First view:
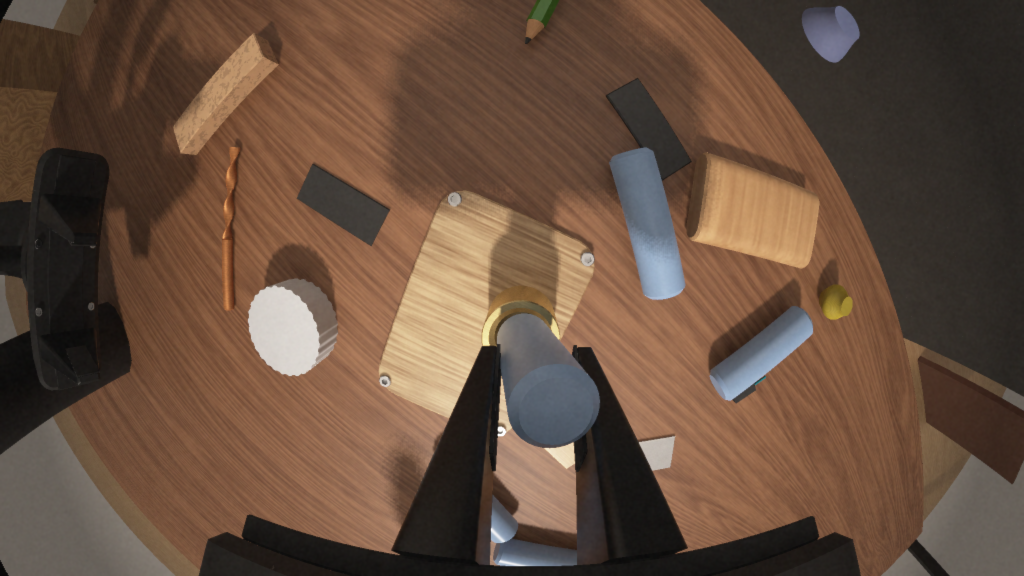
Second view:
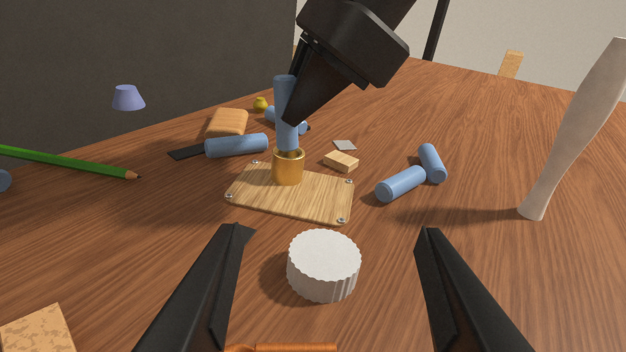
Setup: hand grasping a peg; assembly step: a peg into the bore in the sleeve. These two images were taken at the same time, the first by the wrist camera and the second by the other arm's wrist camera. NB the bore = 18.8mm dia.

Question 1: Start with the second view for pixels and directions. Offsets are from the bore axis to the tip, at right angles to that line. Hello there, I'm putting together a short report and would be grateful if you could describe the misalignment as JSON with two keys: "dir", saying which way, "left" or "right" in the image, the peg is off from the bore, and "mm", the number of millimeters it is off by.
{"dir": "left", "mm": 1.1}
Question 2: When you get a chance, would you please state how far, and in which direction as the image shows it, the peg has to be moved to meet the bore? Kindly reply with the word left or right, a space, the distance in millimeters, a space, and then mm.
right 1.1 mm
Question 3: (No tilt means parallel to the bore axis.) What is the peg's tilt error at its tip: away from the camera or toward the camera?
The tip is off by 5° toward the camera.
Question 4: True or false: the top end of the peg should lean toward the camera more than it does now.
True
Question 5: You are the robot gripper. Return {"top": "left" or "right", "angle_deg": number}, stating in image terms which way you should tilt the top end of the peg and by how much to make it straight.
{"top": "right", "angle_deg": 7}
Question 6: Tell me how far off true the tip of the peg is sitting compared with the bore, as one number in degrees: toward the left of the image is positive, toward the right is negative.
-7°
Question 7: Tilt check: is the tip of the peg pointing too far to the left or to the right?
right
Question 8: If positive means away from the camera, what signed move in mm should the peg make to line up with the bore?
-0.7 mm
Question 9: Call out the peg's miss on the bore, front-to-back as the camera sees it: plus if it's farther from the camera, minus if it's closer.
+0.7 mm
